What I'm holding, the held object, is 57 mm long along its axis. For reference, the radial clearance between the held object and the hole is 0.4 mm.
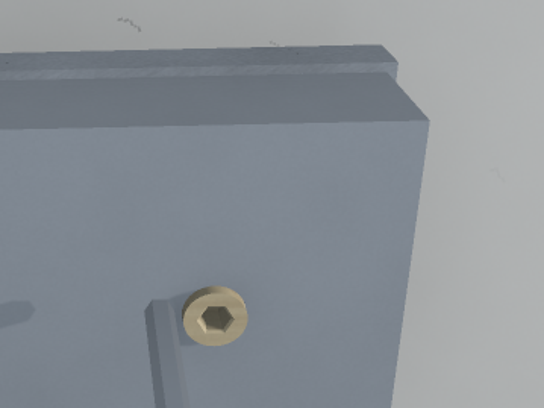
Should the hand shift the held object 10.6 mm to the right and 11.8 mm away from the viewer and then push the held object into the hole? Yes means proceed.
Yes. It's already straight, so go ahead.
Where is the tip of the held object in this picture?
[159, 309]
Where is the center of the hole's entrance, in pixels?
[215, 320]
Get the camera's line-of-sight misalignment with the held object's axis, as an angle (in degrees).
38
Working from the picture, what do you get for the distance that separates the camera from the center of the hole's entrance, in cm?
18.8 cm
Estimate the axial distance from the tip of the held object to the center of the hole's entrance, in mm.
8.7
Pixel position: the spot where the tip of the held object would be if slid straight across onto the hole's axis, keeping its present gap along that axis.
[222, 349]
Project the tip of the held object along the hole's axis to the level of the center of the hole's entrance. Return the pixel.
[155, 281]
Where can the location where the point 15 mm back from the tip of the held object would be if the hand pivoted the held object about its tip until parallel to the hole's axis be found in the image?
[166, 364]
